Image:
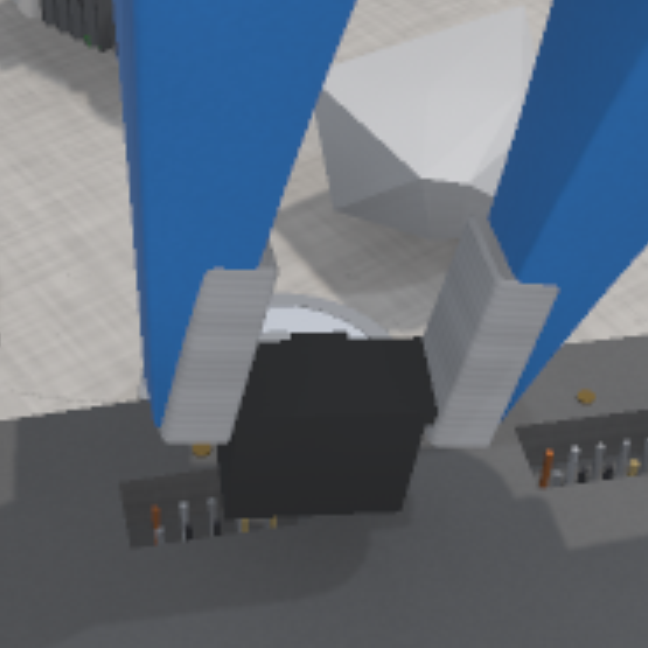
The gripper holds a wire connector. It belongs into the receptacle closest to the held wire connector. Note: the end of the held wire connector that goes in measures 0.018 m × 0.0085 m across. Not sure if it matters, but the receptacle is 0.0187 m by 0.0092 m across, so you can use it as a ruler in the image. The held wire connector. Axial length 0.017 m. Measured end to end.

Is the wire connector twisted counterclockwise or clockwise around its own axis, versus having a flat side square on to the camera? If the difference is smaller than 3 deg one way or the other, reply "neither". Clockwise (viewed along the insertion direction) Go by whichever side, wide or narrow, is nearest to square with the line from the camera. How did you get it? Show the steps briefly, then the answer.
Across its leading end, its midline runs from [220, 486] to [394, 479]
Square to the camera, that would run from [221, 465] to [394, 499]
So it's rolled about 16° counterclockwise
Final answer: Counterclockwise
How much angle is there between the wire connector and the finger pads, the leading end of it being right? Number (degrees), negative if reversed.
9
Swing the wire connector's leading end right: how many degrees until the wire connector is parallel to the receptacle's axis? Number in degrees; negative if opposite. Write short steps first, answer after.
Leading end at [308, 482]
10 mm back along its center line: [319, 424]
If it were straight, that would be at [310, 414]
The difference has a component of 8.8 px right
At about 10.29 px/mm, that's 8.8 / 10.29 = 0.9 mm
Its back end leans asin(0.9 / 10) = 5° that way, so its leading end points left
Final answer: 5
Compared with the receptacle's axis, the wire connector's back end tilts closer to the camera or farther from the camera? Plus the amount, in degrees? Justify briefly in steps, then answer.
If it were straight, the wire connector would be seen about 42° from end-on
It's seen about 35° from end-on
Its back end leans 42 - 35 = 7° closer to the camera, so its leading end points farther from the camera
Final answer: Closer, 7 deg
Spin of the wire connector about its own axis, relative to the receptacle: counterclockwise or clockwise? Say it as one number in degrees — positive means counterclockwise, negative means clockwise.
-4
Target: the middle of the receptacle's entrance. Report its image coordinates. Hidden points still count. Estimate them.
[213, 501]
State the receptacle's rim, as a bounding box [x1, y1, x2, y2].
[118, 457, 311, 548]
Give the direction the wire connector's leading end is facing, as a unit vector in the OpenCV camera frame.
[-0.03, 0.49, 0.87]
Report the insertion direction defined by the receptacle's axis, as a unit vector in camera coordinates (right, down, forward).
[0.05, 0.60, 0.80]
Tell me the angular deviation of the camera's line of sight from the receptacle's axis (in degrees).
41 deg
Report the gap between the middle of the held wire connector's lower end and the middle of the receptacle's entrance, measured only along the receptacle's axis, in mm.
3.3 mm
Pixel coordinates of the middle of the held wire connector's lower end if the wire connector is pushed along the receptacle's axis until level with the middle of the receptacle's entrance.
[307, 503]
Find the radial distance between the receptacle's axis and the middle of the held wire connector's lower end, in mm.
9.7 mm
